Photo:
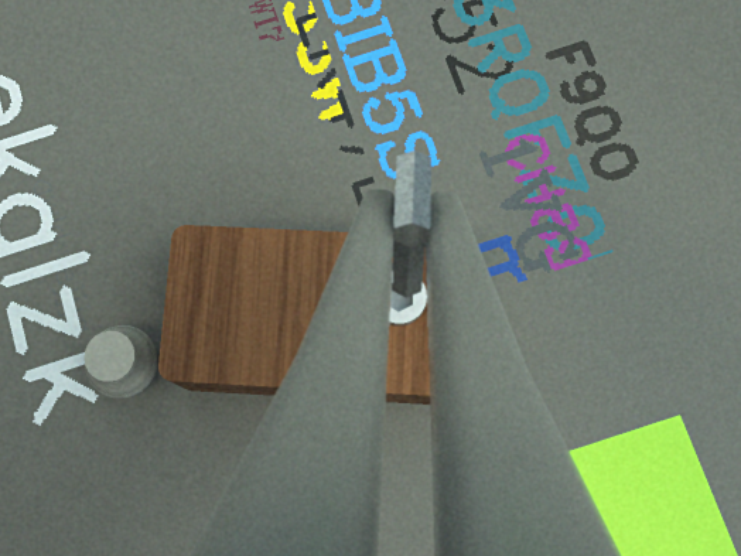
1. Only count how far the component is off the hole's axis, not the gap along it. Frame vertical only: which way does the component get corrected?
Toward the top
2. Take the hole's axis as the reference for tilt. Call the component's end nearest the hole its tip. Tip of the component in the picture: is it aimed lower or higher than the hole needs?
lower
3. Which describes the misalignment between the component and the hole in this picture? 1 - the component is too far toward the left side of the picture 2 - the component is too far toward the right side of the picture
2
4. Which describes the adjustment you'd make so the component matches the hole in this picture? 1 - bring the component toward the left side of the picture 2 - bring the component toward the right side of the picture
1
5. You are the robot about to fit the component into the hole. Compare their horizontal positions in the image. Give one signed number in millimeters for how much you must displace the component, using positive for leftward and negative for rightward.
+0.9 mm
